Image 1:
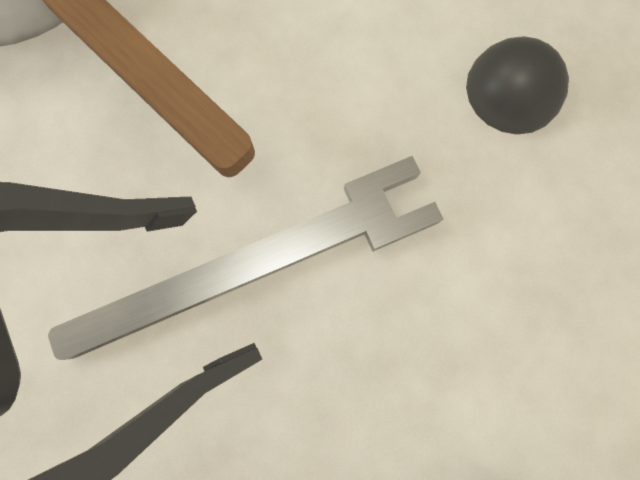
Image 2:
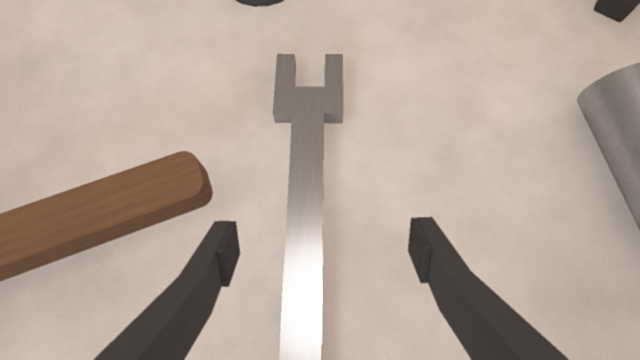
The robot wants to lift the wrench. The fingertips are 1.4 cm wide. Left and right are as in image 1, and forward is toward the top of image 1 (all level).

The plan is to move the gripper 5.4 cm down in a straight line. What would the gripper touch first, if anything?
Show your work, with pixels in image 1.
Path of the gripper's tip: (217, 281) to (237, 291)
Height above the table: 4.9 cm to -0.5 cm
After 4.5 cm, a finger hits the table at (252, 352).
Answer: The table
